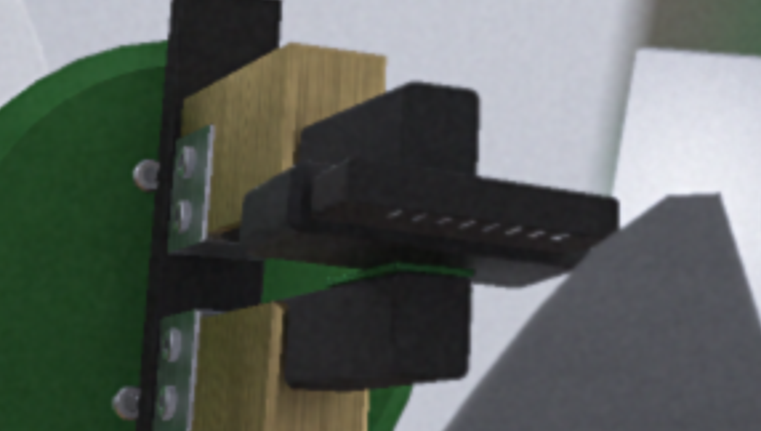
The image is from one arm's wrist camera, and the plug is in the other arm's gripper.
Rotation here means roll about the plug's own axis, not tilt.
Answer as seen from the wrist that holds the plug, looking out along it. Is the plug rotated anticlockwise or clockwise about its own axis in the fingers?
anticlockwise

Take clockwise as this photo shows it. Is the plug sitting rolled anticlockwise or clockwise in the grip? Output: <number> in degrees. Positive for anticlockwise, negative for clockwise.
-3

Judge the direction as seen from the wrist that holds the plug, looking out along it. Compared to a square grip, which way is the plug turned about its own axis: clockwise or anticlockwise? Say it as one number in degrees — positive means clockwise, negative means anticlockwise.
-3
